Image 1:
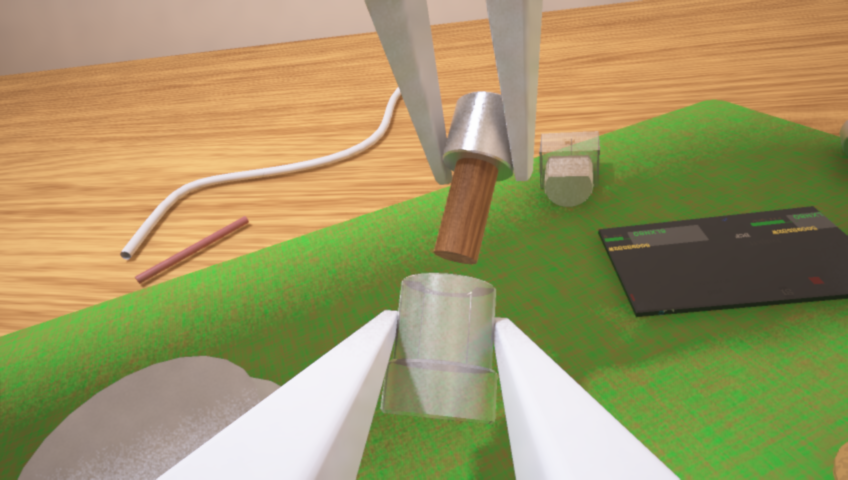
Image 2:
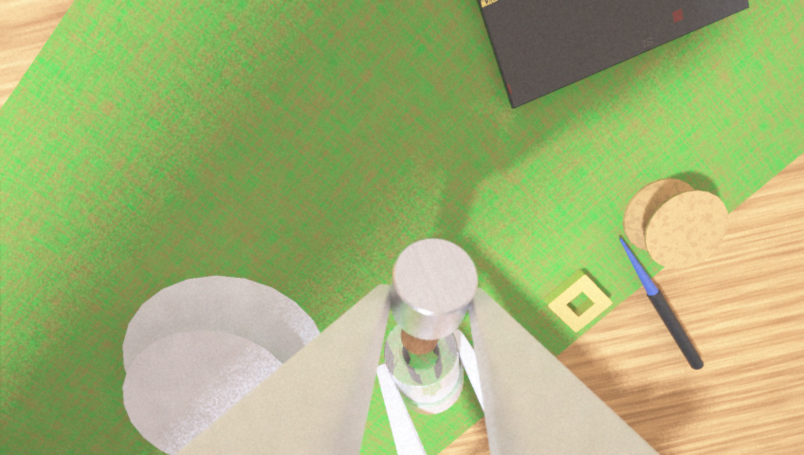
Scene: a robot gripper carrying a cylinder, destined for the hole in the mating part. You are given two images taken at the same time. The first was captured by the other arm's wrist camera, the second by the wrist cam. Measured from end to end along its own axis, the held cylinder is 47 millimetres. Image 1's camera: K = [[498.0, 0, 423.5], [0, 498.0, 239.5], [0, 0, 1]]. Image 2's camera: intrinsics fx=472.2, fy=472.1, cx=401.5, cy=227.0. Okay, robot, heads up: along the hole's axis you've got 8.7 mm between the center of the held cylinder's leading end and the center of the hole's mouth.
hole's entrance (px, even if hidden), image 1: (448, 286)
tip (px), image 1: (455, 257)
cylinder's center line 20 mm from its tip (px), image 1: (471, 192)
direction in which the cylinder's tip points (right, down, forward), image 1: [-0.25, 0.94, -0.22]
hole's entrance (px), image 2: (420, 349)
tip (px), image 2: (419, 335)
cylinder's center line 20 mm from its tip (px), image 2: (425, 313)
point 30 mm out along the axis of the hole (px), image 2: (410, 314)
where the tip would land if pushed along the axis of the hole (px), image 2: (421, 345)
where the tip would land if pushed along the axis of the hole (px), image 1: (452, 287)

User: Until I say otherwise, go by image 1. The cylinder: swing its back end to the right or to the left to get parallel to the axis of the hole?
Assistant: left

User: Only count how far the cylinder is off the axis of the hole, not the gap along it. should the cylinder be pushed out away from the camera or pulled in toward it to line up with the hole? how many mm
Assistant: pulled in toward the camera, 1.2 mm

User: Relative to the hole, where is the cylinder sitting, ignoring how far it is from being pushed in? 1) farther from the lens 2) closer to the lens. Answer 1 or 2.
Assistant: 1

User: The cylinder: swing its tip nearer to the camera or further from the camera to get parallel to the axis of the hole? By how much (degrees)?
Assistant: 6 degrees nearer

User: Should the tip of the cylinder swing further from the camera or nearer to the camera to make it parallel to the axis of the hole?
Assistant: nearer
